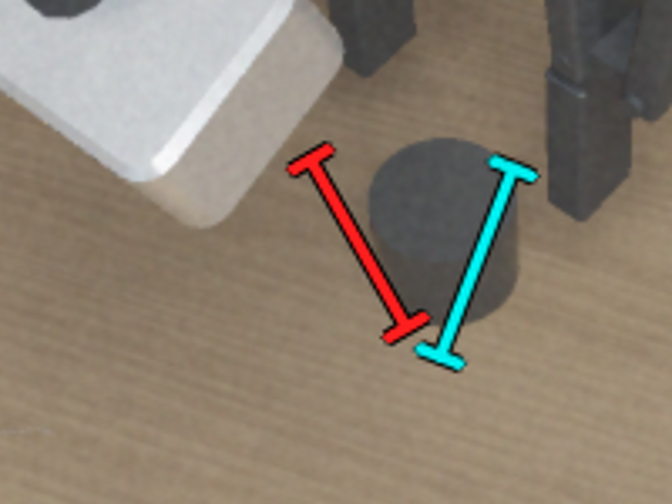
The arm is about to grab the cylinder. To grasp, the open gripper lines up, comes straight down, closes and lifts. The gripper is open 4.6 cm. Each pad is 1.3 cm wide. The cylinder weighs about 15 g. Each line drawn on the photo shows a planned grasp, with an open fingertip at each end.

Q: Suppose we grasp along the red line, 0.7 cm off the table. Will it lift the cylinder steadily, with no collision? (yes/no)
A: no
